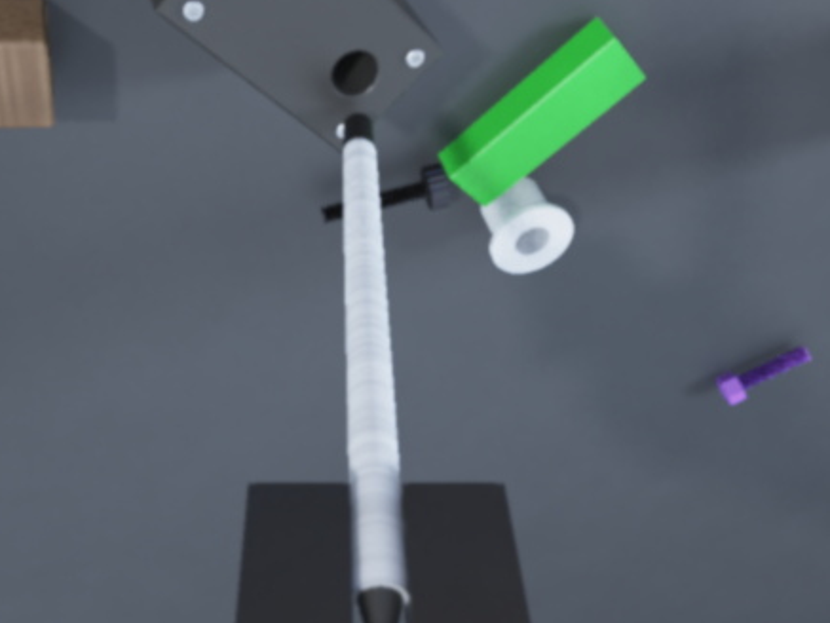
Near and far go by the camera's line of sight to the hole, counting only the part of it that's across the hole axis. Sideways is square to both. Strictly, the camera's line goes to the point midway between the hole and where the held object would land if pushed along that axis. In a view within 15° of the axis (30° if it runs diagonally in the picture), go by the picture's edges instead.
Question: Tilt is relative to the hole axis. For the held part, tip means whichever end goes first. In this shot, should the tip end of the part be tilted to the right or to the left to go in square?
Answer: It should be tilted to the left.

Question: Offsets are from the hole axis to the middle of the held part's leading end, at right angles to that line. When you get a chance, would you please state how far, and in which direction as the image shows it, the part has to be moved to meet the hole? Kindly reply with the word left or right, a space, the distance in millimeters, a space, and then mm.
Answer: right 5.2 mm

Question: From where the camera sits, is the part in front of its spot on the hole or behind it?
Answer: behind

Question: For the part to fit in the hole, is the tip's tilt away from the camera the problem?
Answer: Yes
